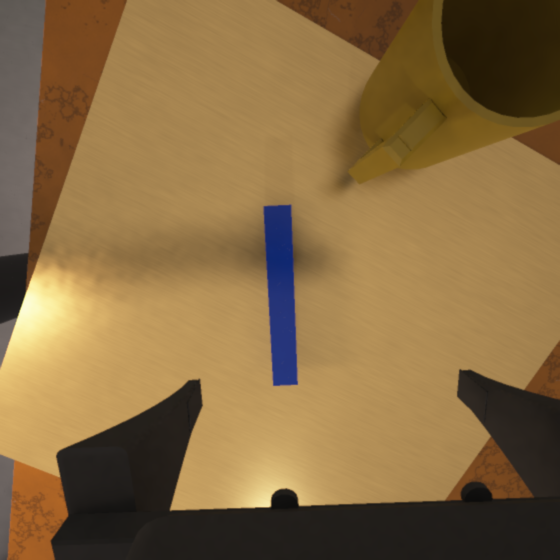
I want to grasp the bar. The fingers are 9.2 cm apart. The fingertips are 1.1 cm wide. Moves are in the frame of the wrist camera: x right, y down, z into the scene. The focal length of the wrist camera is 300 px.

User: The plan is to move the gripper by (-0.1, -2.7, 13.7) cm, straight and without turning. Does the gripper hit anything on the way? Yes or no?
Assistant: Yes

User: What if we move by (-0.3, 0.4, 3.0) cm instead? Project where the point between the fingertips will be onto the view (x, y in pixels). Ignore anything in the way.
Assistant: (311, 373)

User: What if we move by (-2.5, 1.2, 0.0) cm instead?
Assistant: (258, 420)
